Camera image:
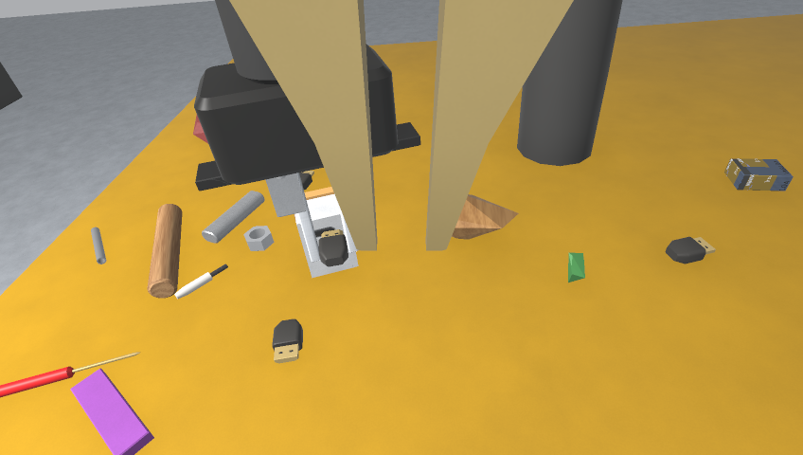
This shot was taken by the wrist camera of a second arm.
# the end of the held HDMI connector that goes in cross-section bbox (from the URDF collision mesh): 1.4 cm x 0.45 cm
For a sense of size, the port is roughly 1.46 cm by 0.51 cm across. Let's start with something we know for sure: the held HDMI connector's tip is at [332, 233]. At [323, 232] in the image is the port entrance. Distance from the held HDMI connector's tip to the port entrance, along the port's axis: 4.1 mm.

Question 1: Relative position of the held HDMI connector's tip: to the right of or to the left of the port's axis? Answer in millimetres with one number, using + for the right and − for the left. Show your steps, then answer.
Tip at [332, 233], port at [323, 232]
Gap along the axis ≈ 4.1 mm
Pushed straight in, it lands at [331, 229]
Its miss has a component of 8.1 px to the right
Scale that way ≈ 1.55 px/mm
Offset = 8.1 / 1.55 = 5.2 mm
Answer: 5.2
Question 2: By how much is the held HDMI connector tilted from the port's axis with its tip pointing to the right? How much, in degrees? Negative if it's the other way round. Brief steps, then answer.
Tip at [332, 233]
20 mm back along its center line: [333, 253]
If it were straight, that would be at [337, 252]
The difference has a component of 3.5 px to the left
At about 1.65 px/mm, that's 3.5 / 1.65 = 2.1 mm
Its tail end leans asin(2.1 / 20) = 6° that way, so its tip points to the right
Answer: 6
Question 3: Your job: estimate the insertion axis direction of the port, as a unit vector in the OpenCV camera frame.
[-0.28, -0.59, 0.76]
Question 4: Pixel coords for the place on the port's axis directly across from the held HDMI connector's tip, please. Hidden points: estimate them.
[324, 235]
